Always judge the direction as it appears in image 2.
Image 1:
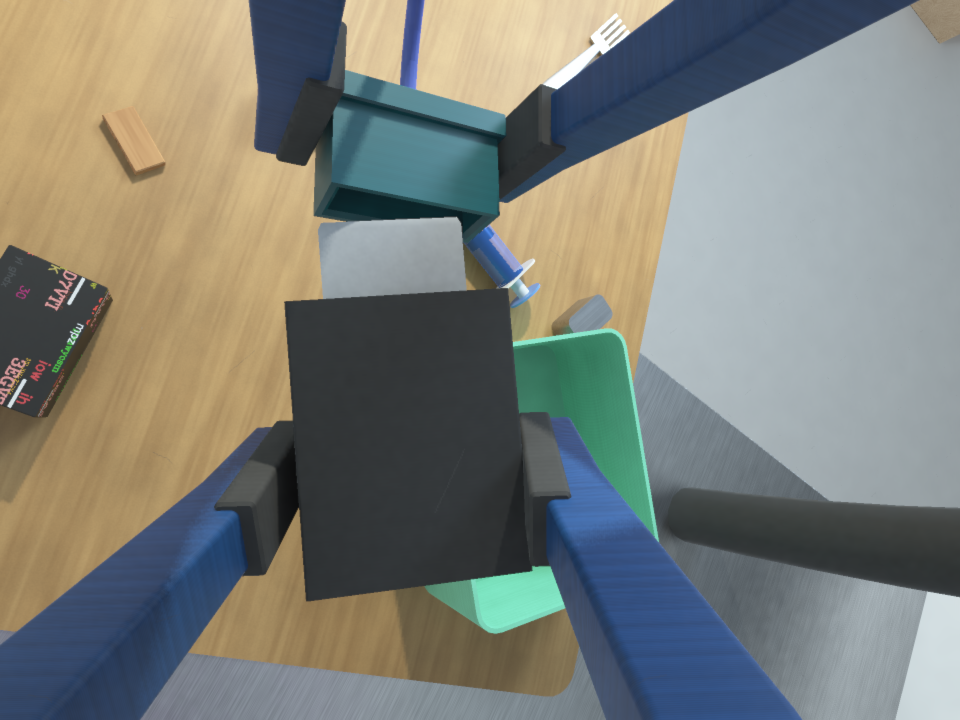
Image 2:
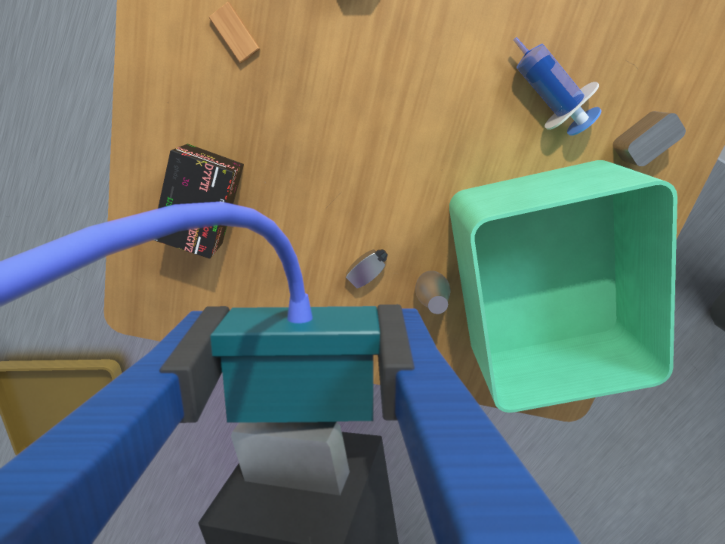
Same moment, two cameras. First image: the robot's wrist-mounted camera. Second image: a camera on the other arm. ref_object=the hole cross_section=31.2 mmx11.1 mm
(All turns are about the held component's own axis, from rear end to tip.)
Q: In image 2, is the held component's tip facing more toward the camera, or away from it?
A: Toward

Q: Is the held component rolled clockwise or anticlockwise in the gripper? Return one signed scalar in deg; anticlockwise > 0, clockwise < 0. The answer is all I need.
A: 9
